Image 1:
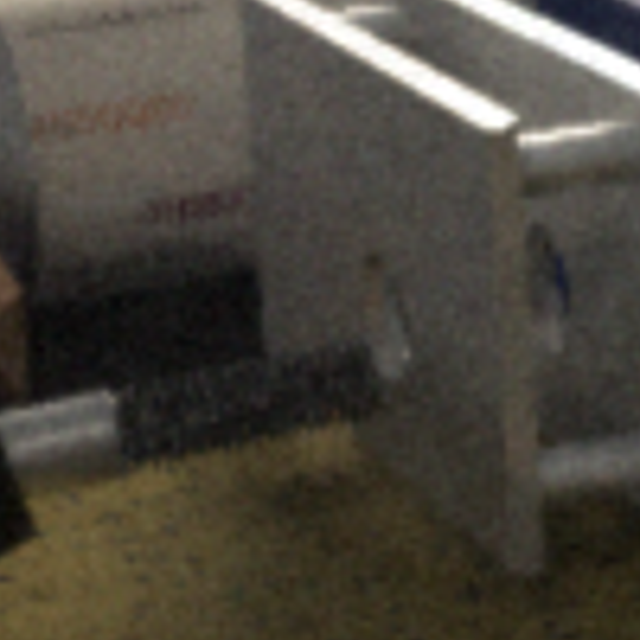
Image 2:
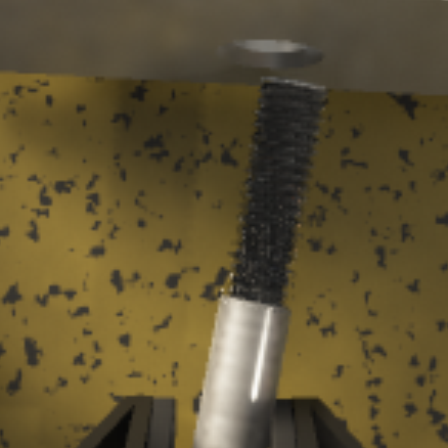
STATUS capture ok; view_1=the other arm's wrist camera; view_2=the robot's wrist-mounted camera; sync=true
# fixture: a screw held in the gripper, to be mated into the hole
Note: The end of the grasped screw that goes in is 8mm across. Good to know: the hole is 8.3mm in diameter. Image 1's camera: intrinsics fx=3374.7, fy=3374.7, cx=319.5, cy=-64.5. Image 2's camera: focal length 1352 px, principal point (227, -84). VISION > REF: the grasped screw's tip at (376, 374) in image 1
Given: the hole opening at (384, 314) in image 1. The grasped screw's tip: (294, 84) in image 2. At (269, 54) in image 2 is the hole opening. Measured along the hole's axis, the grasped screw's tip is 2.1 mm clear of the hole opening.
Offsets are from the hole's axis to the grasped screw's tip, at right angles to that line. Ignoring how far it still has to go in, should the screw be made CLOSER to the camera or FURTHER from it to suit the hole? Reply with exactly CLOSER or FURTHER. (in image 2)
CLOSER

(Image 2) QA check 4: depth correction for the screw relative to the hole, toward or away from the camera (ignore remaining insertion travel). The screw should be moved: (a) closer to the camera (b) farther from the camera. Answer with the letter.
a

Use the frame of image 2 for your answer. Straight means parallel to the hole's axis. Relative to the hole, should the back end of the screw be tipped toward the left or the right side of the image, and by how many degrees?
Toward the right side, 8 degrees

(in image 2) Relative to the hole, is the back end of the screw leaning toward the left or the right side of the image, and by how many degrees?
Toward the left side, 8 degrees

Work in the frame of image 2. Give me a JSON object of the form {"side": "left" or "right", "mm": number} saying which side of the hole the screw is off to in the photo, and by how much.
{"side": "right", "mm": 2.9}

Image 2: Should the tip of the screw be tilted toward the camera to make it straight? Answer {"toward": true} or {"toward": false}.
{"toward": false}
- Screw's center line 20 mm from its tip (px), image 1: (156, 425)
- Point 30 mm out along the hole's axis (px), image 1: (58, 369)
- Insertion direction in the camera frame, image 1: [0.95, -0.12, 0.30]
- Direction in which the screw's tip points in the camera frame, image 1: [0.97, -0.20, 0.15]
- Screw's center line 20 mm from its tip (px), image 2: (262, 267)
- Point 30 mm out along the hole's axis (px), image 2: (256, 343)
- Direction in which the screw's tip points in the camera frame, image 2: [0.19, -0.95, 0.25]
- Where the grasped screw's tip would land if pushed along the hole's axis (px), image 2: (295, 66)
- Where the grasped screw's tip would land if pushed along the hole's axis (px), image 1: (399, 370)
